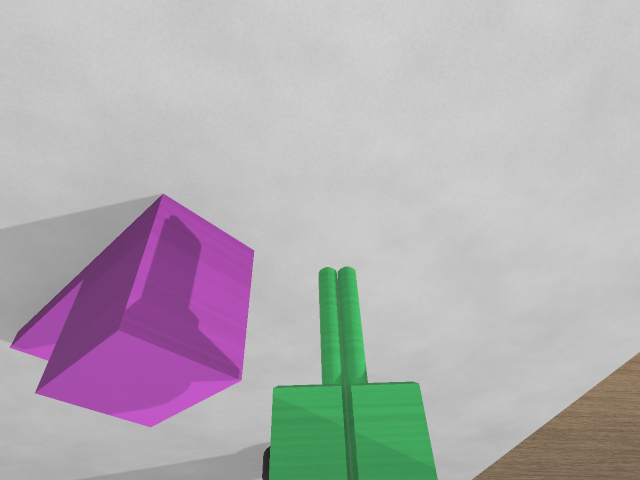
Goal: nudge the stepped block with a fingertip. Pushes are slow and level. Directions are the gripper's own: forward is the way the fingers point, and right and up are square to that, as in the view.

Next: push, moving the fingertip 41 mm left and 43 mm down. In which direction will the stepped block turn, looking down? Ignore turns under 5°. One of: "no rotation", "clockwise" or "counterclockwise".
clockwise
